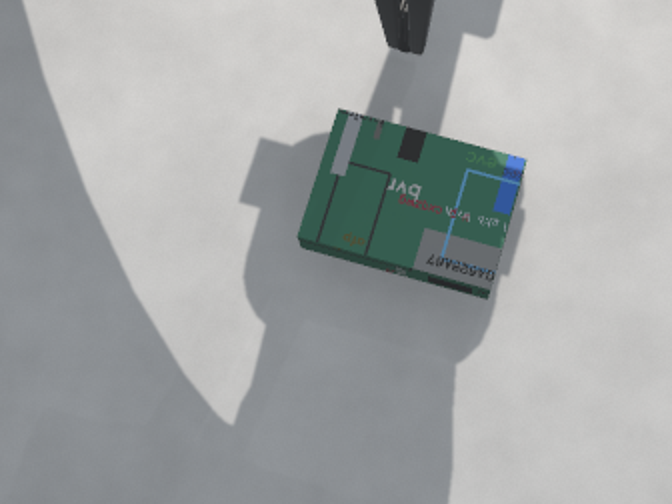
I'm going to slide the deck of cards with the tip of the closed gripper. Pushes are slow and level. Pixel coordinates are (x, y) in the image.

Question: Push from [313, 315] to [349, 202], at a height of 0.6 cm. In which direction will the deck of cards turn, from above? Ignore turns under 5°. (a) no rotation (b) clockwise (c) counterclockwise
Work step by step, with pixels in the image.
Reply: In the image, it goes mostly up.
The center of mass is at [413, 204].
The push's line passes left of the center of mass.
Pushing up, left of the center of mass, turns it clockwise.
Answer: b
